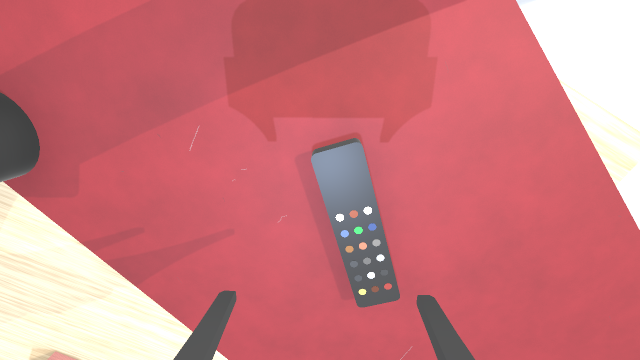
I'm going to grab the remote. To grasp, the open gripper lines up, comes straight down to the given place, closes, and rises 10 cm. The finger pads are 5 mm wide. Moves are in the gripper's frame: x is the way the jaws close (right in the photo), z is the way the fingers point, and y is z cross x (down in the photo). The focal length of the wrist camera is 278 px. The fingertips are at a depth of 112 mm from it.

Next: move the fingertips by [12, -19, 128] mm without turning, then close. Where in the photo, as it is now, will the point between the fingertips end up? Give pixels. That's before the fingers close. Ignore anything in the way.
[342, 163]

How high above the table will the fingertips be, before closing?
8 mm

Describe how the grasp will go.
It's held firmly, and lifts cleanly.

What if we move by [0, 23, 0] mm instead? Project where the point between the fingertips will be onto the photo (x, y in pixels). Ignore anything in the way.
[325, 340]

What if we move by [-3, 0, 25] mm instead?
[320, 259]

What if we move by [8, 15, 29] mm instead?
[341, 279]

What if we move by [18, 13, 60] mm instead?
[355, 244]

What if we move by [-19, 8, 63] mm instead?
[296, 233]

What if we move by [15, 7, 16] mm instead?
[359, 284]

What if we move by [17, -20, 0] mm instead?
[371, 254]

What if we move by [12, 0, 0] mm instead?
[356, 297]
